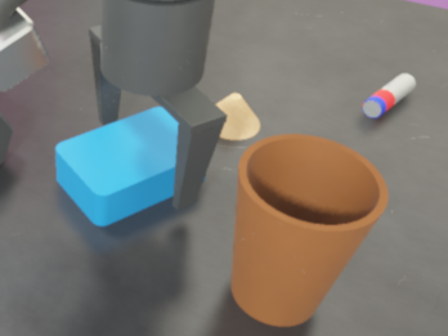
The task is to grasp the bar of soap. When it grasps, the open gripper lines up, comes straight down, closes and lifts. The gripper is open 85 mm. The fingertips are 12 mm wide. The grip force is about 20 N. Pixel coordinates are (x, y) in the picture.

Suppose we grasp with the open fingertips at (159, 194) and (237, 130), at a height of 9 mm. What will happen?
A finger hits the bar of soap on the way in.
